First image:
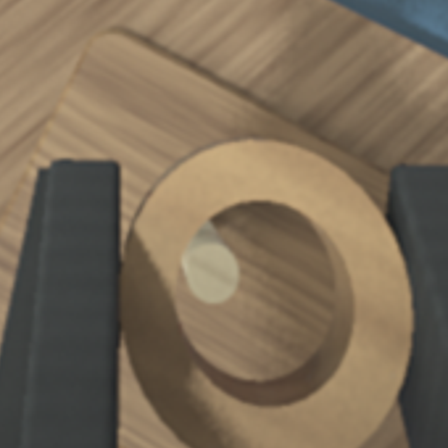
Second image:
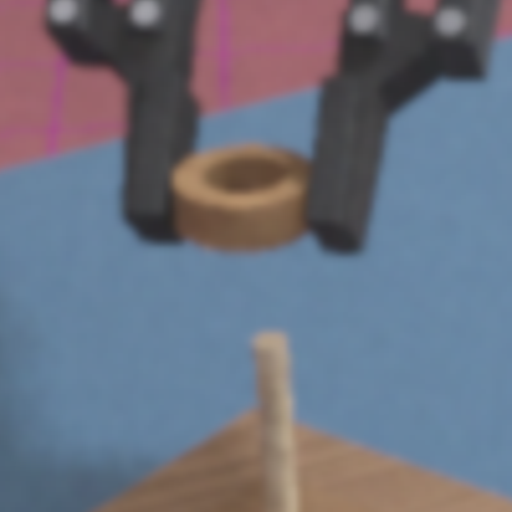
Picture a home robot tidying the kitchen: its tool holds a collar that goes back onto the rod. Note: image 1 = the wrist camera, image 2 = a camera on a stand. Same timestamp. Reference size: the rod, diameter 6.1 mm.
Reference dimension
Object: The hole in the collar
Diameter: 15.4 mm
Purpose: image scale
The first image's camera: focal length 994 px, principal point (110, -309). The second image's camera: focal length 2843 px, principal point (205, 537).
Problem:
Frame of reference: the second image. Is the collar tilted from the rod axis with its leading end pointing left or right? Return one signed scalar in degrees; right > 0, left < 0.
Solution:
0

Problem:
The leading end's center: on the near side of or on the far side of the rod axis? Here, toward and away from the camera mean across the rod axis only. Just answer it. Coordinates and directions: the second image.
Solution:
near side

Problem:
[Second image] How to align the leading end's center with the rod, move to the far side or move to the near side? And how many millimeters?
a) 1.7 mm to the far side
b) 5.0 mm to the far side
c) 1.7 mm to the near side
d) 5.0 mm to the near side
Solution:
a

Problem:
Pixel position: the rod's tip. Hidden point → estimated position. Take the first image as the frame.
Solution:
(212, 272)

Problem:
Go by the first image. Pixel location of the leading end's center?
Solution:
(253, 283)

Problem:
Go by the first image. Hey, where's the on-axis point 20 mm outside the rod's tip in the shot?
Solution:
(227, 303)

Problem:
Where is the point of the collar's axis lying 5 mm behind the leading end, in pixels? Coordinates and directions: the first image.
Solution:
(259, 292)

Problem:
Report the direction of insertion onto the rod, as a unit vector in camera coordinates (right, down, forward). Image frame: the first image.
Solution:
[0.02, 0.39, 0.92]

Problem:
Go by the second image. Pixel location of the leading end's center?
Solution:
(248, 222)

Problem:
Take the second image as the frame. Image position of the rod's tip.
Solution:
(270, 340)

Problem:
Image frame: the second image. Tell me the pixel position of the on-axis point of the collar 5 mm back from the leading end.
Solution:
(246, 196)

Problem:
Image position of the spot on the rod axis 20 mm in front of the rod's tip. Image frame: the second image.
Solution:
(264, 241)

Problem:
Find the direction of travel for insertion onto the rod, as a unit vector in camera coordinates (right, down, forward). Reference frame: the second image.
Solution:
[0.07, 0.84, 0.53]

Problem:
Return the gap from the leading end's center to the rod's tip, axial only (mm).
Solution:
24.8

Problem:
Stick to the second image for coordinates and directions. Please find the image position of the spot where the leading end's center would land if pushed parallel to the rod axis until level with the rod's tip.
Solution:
(255, 346)

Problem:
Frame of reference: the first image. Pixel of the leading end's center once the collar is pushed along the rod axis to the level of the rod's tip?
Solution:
(230, 250)
